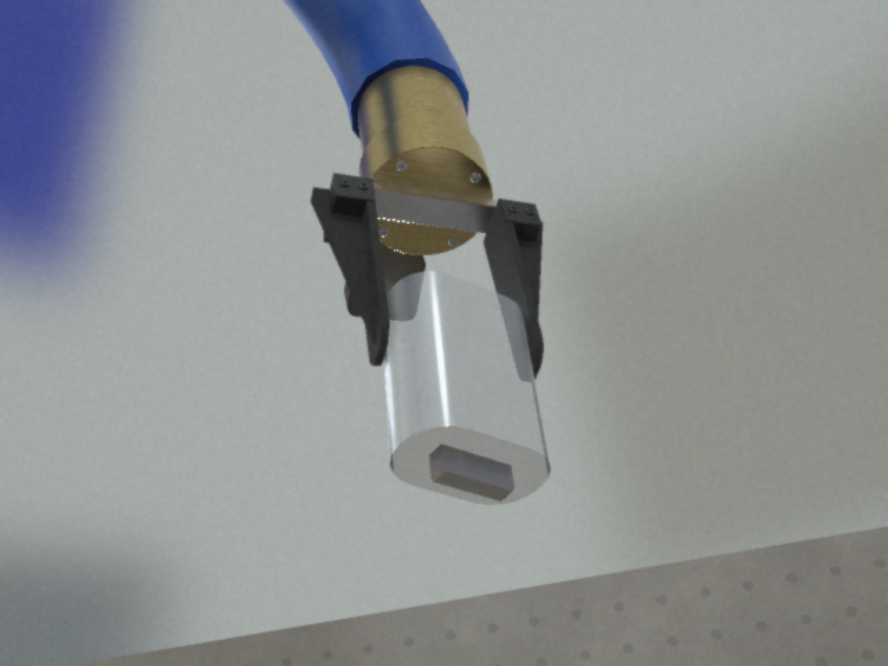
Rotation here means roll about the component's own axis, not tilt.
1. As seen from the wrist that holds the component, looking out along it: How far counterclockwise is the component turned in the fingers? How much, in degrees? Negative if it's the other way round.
17

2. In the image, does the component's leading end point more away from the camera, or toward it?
toward

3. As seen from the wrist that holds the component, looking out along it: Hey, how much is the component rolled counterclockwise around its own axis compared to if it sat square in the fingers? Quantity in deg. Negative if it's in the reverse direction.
17

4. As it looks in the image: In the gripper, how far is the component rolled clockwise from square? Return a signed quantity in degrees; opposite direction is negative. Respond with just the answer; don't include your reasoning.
17
